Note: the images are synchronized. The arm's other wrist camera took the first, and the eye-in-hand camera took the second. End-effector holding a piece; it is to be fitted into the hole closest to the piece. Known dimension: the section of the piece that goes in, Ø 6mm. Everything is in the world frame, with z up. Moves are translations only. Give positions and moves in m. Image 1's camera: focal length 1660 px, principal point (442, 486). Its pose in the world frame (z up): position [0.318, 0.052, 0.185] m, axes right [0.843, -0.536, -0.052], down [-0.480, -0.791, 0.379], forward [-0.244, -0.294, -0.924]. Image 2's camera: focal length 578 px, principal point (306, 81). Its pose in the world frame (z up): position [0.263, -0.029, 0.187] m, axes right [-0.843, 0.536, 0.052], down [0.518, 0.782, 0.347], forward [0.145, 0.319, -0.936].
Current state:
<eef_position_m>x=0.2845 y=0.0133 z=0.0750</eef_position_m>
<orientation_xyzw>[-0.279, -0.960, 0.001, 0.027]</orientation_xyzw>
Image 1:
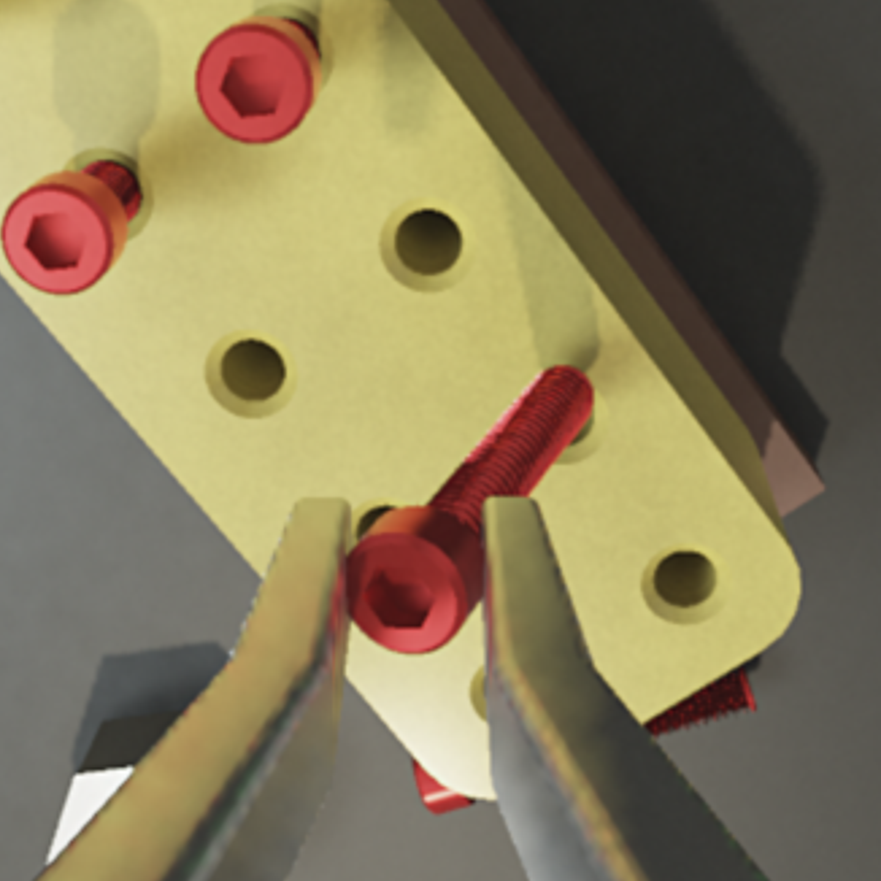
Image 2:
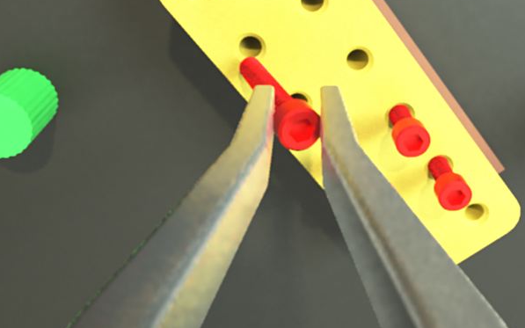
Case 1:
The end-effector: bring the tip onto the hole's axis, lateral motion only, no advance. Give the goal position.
x=0.2823 y=0.0100 z=0.0750
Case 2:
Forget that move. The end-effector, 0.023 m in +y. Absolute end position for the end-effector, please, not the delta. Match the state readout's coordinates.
x=0.2845 y=0.0363 z=0.0750
